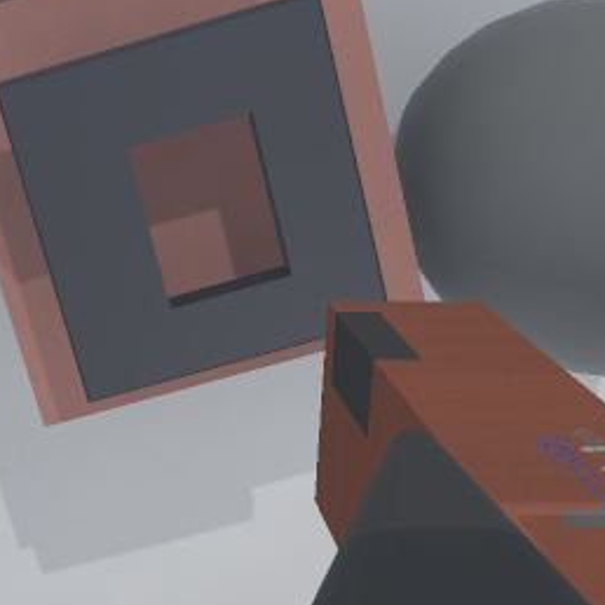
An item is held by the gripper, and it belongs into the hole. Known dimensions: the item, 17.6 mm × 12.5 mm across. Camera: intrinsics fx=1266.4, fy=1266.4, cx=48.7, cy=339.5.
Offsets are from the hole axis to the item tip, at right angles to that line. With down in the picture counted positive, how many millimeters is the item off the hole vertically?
6.7 mm
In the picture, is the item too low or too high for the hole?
It's too low in the picture.
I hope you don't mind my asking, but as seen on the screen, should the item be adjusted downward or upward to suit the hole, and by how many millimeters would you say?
Upward, 6.7 mm
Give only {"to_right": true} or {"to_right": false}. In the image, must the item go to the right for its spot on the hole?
{"to_right": false}
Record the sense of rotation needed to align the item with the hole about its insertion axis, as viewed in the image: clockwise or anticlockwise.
anticlockwise
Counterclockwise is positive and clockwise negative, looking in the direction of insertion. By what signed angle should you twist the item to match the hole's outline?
+16°
